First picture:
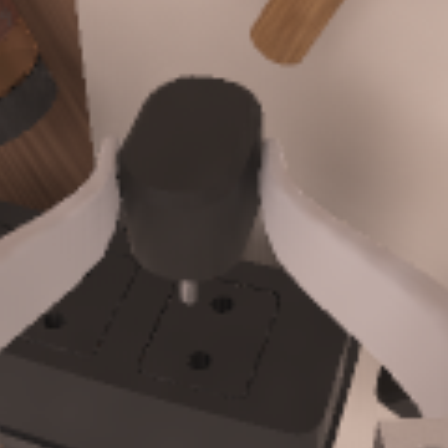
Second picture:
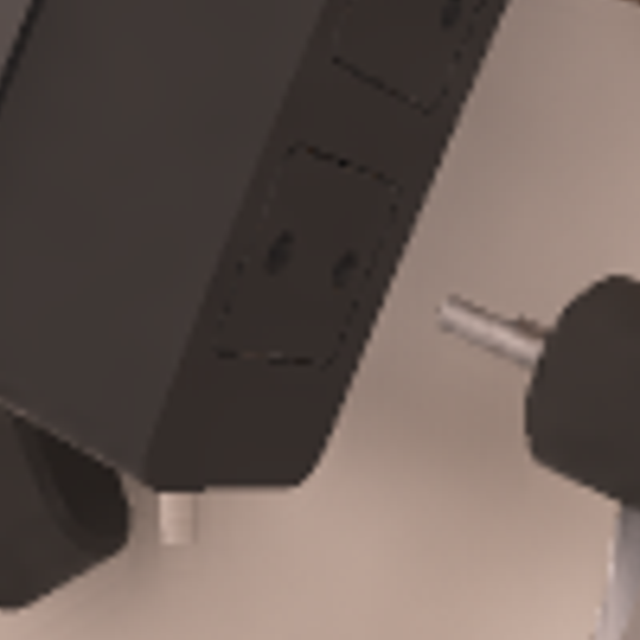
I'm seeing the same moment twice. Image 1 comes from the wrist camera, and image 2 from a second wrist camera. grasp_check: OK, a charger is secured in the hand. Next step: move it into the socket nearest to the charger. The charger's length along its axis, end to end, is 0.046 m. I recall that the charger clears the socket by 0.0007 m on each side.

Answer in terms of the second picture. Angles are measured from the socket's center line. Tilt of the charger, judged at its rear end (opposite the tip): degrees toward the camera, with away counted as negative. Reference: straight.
7°

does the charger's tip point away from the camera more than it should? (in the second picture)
yes

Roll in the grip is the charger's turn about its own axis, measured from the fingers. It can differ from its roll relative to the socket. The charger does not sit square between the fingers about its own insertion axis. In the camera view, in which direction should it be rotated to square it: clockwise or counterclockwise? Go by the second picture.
Counterclockwise

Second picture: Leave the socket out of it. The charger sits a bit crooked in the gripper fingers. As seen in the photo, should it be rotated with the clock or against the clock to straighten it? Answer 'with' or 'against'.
against

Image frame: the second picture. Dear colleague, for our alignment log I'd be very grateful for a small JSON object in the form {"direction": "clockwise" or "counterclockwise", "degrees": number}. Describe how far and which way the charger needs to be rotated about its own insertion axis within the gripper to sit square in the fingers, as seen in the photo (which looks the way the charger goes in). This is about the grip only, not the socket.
{"direction": "counterclockwise", "degrees": 18}

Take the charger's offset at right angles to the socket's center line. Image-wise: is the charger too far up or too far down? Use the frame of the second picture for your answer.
Too far up
